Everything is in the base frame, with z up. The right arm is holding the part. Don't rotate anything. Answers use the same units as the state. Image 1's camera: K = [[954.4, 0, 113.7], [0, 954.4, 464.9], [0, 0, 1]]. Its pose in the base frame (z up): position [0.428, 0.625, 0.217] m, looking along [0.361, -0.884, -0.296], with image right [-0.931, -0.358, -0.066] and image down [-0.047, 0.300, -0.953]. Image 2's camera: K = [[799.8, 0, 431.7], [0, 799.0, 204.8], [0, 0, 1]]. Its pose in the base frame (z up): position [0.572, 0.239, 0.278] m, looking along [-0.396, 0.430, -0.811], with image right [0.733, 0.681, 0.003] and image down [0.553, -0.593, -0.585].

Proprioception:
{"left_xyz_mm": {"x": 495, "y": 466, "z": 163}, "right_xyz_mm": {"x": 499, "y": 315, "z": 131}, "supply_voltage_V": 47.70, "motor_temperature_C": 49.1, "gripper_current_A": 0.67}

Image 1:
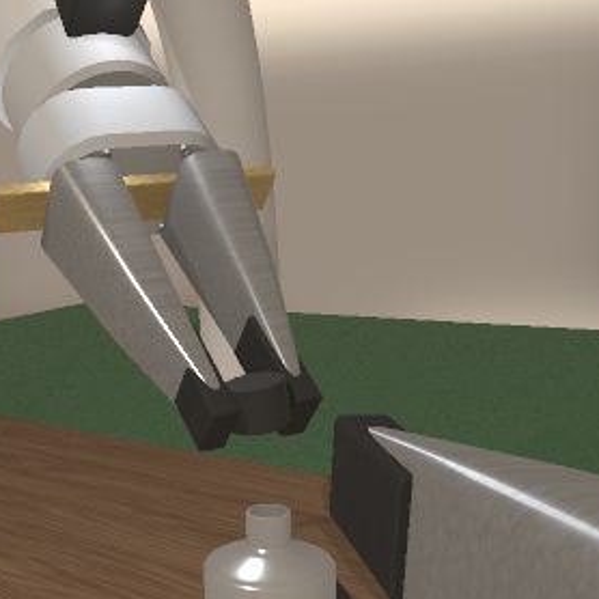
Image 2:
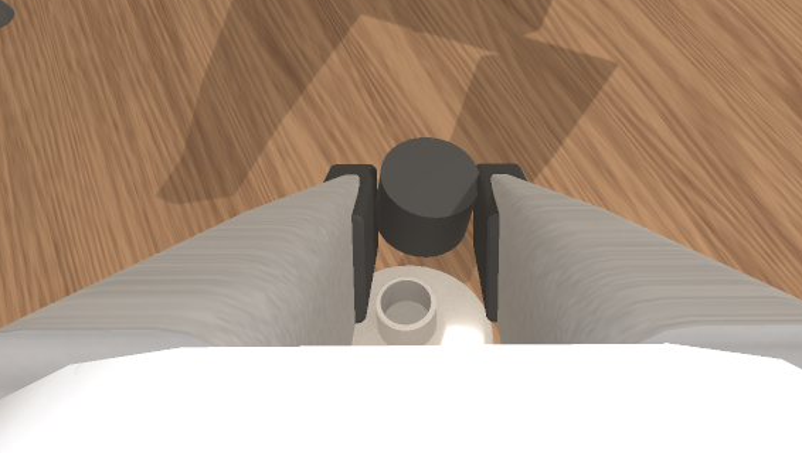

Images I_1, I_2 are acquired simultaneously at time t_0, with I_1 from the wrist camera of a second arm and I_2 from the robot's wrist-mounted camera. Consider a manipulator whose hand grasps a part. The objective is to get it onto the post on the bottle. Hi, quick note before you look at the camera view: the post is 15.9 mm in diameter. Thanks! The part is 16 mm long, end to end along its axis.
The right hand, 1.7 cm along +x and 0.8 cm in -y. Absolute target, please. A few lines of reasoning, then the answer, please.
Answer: Now at {"x": 499, "y": 315, "z": 131}
Move by {"x": 17, "y": -8, "z": 0}
x: 499 + 17 = 516
y: 315 - 8 = 307
z: 131 + 0 = 131
=> {"x": 516, "y": 307, "z": 131}
